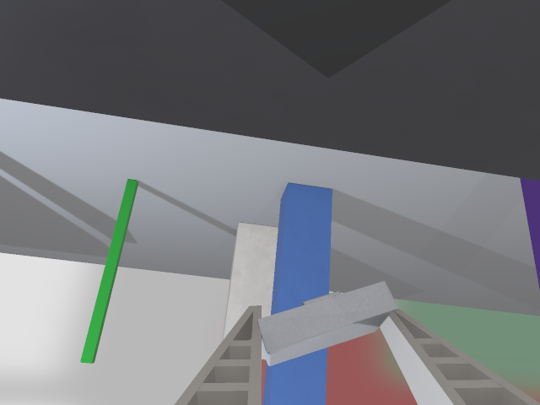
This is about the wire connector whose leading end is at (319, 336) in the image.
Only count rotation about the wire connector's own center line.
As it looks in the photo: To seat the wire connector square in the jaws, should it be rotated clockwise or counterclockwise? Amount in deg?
16.5 degrees clockwise
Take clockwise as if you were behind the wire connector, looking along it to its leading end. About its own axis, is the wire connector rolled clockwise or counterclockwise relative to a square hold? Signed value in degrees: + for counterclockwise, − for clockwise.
16.5
